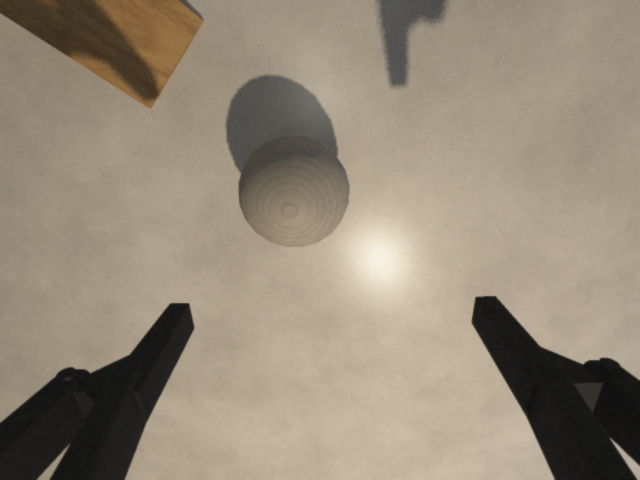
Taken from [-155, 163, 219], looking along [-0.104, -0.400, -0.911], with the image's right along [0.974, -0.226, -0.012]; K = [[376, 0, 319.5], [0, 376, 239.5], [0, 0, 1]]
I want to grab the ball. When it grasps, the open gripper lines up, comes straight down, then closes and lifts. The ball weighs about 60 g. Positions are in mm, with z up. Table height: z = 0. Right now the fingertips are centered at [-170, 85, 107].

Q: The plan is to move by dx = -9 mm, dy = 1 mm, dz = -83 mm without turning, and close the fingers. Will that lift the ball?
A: No
